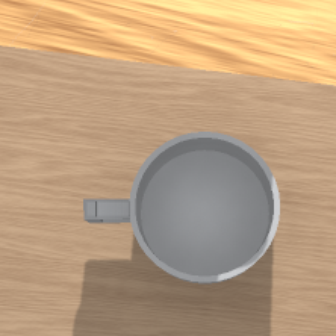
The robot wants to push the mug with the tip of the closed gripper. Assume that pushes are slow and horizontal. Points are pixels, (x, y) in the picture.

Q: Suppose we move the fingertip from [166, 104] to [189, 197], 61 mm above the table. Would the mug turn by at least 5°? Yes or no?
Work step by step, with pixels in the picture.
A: In the picture, it goes mostly down.
The center of mass is at [195, 211].
The push's line passes through the center of mass.
Pushing down, through the center of mass, slides it with almost no turn.
Answer: No
